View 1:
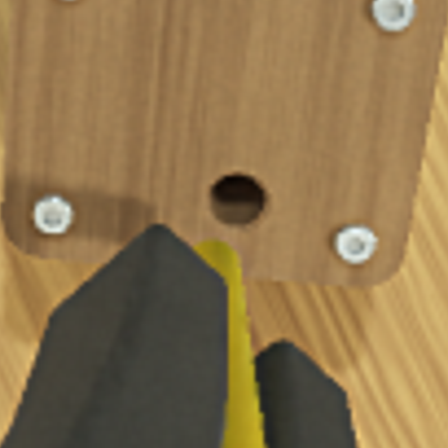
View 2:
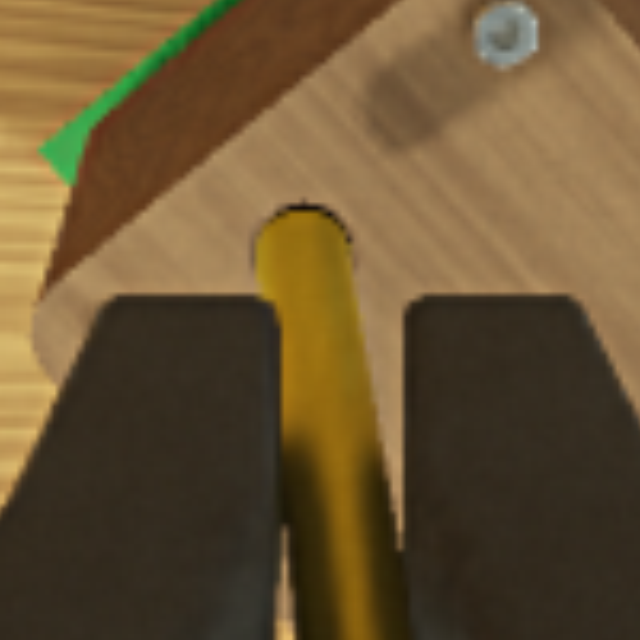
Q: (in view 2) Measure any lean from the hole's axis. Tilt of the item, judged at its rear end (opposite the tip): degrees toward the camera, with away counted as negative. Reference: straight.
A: -7°
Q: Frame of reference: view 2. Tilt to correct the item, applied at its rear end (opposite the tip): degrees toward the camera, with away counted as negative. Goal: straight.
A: 7°
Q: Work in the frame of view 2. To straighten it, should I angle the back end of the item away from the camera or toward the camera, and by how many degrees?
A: Toward the camera, 7 degrees
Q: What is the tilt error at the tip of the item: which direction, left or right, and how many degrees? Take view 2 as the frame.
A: Left, 5°
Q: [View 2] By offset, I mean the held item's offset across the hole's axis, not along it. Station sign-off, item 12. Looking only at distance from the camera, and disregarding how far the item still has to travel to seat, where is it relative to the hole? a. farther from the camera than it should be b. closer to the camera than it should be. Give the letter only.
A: b
